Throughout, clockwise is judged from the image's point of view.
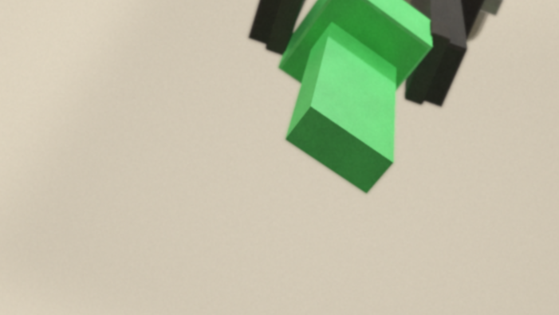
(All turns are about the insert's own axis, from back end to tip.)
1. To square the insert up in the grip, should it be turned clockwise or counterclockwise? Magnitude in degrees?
17 degrees counterclockwise
